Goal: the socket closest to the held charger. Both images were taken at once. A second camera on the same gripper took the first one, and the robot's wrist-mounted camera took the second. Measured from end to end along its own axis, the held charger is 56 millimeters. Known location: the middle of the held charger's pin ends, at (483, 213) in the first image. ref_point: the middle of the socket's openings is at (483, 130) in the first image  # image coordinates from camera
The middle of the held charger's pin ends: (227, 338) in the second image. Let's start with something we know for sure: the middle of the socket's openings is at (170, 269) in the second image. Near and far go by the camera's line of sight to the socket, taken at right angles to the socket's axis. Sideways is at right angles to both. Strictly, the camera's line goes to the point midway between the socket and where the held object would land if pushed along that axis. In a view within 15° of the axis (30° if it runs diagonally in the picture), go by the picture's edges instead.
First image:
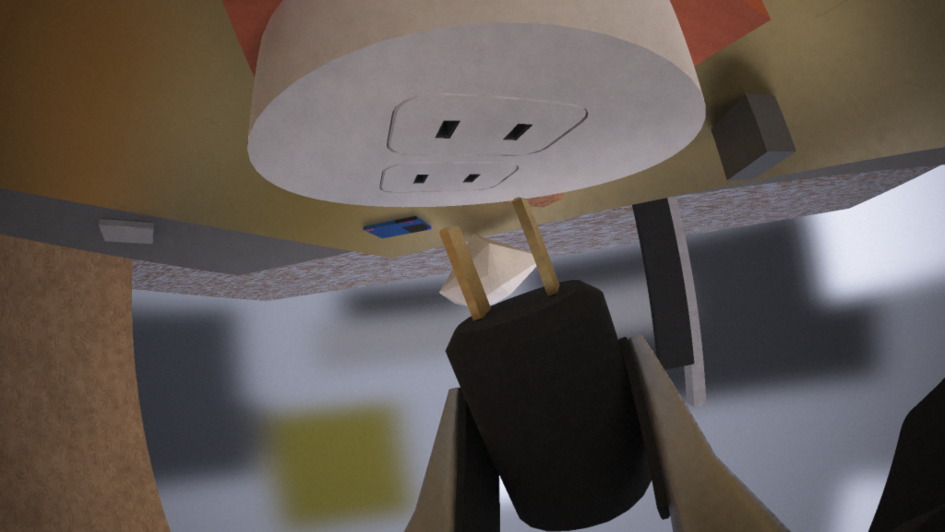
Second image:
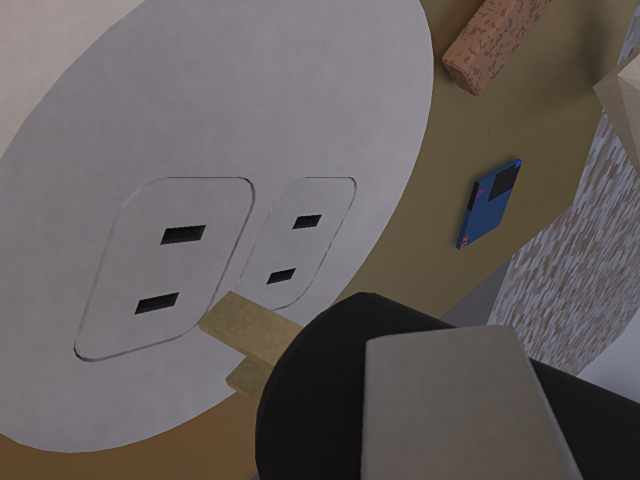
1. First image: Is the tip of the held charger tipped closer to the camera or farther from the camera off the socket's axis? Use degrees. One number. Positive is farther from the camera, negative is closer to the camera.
-5
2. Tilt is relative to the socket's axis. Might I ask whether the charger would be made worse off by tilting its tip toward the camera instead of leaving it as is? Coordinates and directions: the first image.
Yes
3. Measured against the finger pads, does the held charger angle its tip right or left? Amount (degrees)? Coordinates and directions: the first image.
0°
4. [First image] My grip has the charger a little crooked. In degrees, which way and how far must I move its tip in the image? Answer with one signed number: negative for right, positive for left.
-16°
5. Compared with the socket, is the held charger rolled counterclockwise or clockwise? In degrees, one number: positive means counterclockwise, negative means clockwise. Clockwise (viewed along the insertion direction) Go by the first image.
35
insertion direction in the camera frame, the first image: [-0.09, -1.00, 0.04]
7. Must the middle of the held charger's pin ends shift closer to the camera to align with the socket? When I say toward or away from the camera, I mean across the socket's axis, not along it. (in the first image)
no
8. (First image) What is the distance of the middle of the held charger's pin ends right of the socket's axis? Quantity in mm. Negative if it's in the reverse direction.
-1
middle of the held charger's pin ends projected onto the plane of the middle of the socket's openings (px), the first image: (475, 130)
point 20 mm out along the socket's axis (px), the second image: (257, 355)
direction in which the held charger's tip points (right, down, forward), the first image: [-0.36, -0.93, -0.03]
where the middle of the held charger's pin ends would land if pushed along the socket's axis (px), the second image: (166, 277)
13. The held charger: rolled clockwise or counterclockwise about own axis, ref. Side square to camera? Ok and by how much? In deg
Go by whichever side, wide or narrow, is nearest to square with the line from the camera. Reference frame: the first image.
counterclockwise, 14°
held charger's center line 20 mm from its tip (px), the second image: (342, 403)
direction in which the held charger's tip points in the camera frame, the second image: [-0.78, -0.30, 0.55]
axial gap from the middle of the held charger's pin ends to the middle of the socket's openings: 15 mm
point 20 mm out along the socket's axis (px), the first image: (494, 246)
